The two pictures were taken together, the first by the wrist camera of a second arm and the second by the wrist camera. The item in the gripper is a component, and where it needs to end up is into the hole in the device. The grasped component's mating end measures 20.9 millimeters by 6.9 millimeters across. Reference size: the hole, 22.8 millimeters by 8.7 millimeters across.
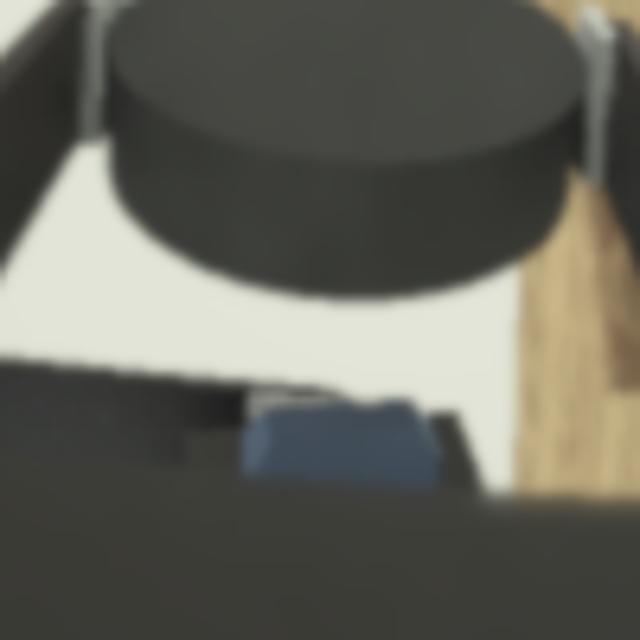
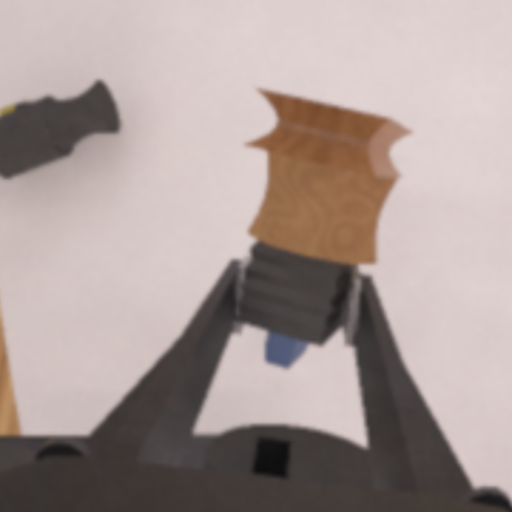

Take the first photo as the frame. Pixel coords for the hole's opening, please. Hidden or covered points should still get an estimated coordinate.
[336, 214]

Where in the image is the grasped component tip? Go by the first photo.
[342, 418]

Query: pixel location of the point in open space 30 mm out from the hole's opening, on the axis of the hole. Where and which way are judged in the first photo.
[320, 444]

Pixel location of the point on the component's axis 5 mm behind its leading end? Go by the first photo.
[340, 452]

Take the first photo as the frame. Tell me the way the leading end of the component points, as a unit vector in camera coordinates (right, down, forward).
[0.07, -0.88, -0.46]

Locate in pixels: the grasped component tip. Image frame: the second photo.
[285, 357]

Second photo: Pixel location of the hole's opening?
[272, 456]

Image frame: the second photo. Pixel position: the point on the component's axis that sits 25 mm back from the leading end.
[309, 258]

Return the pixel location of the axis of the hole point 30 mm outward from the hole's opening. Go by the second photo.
[292, 343]

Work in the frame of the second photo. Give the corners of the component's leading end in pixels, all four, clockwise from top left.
[265, 362], [283, 347], [304, 353], [287, 369]

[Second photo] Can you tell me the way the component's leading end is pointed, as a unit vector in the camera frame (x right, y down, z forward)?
[-0.23, 0.96, 0.15]

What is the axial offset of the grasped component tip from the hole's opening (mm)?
25.5

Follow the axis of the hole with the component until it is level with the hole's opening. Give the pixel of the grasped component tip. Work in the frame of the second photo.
[269, 452]

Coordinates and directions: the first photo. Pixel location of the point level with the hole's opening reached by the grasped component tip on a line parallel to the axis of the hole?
[357, 220]

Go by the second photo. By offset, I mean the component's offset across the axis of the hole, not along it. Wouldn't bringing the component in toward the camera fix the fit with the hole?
Yes

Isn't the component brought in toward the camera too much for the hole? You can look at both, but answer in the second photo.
No

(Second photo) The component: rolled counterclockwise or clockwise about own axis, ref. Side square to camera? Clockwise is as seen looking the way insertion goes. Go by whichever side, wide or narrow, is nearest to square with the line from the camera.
Clockwise

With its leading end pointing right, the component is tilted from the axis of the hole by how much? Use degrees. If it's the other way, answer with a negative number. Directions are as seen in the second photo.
-4

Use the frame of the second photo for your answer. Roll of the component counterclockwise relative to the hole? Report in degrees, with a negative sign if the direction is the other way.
-13

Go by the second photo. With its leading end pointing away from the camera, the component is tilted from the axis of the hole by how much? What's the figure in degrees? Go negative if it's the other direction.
-1

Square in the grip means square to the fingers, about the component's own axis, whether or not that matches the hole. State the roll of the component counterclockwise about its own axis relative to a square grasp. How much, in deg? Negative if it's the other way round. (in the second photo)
-13
